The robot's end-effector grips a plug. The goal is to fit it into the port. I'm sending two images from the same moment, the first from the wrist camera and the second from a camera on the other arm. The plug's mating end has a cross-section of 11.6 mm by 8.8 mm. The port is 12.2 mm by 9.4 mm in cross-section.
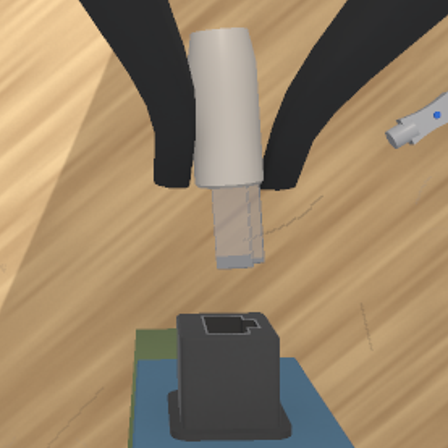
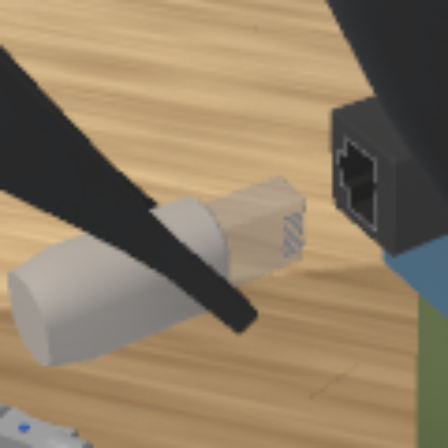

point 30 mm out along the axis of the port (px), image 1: [222, 162]
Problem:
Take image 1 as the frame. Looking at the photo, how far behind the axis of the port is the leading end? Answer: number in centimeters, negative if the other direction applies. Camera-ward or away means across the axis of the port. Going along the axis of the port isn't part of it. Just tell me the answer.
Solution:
+0.32
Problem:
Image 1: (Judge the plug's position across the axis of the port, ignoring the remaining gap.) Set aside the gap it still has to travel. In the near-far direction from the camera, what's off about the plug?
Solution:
It's too far from the camera.
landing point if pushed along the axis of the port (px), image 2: [353, 194]
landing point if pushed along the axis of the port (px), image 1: [235, 320]
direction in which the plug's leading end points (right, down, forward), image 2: [0.75, -0.41, 0.52]
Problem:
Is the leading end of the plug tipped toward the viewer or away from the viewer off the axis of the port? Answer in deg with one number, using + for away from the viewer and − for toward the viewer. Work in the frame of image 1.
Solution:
+3
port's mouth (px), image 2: [361, 184]
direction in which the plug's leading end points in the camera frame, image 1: [0.08, 0.99, 0.09]
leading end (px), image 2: [292, 217]
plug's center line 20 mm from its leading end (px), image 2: [177, 262]
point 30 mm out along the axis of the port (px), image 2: [185, 252]
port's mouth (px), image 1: [224, 324]
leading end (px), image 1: [234, 261]
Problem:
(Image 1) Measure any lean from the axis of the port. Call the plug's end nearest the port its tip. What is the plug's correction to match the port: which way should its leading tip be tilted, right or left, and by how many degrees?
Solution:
Left, 3 degrees
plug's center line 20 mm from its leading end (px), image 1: [227, 156]
